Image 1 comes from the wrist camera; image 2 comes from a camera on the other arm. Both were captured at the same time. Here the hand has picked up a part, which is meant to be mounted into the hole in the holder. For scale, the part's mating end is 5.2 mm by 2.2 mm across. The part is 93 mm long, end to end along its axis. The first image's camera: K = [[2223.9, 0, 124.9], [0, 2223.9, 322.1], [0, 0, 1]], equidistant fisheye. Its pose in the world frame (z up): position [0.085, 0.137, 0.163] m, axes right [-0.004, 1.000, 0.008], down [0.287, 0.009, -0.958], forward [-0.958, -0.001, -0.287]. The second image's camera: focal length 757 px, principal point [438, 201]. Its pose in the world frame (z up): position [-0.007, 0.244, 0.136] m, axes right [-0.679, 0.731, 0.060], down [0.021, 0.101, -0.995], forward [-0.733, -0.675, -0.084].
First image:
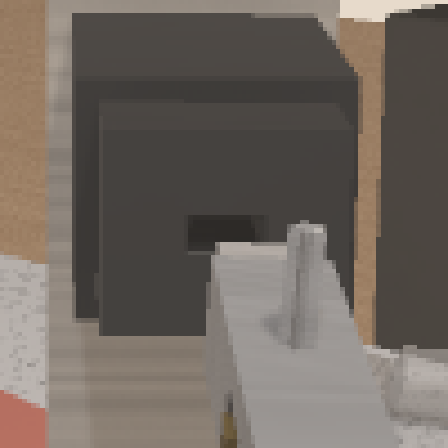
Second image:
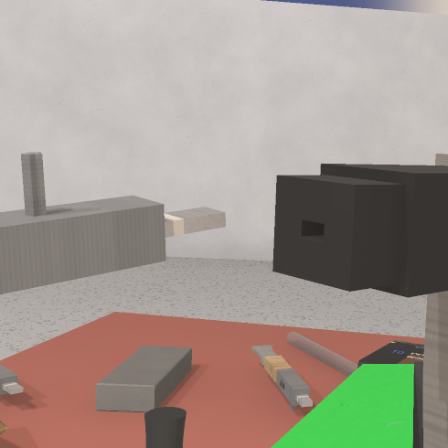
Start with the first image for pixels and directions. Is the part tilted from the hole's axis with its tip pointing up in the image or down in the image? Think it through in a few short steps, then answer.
Tip at [251, 256]
30 mm back along its center line: [301, 440]
If it were straight, that would be at [295, 391]
The difference has a component of 49.9 px down in the image
At about 16.3 px/mm, that's 49.9 / 16.3 = 3.1 mm
Its tail end leans asin(3.1 / 30) = 6° that way, so its tip points up in the image
So: up
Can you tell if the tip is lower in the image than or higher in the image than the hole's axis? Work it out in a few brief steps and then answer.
Tip at [251, 256], hole at [226, 234]
Gap along the axis ≈ 18.4 mm
Pushed straight in, it lands at [232, 196]
Its miss has a component of 38.4 px up in the image
Scale that way ≈ 12.32 px/mm
Offset = 38.4 / 12.32 = 3.1 mm
So: higher
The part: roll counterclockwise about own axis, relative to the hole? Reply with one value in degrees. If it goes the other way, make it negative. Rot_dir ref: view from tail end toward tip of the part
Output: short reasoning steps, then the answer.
Across its tip, its midline runs from [215, 255] to [288, 258]
Matched to the hole, that would run from [215, 256] to [288, 256]
So it's rolled about 3° clockwise
So: -3
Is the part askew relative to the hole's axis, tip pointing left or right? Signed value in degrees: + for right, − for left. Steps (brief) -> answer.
Tip at [251, 256]
30 mm back along its center line: [301, 440]
If it were straight, that would be at [295, 391]
The difference has a component of 8.0 px right
At about 17.14 px/mm, that's 8.0 / 17.14 = 0.5 mm
Its tail end leans asin(0.5 / 30) = 1° that way, so its tip points left
So: -1
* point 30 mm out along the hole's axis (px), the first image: [259, 347]
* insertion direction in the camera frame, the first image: [-0.03, -0.29, 0.96]
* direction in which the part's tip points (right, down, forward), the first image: [-0.04, -0.38, 0.92]
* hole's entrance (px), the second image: [311, 230]
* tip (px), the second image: [215, 216]
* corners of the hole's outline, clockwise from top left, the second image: [300, 220], [323, 224], [322, 241], [299, 236]
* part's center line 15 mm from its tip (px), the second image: [116, 232]
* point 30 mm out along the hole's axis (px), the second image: [137, 242]
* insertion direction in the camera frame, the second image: [0.65, -0.02, 0.76]
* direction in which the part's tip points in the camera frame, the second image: [0.64, -0.13, 0.75]
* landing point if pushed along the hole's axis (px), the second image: [314, 212]
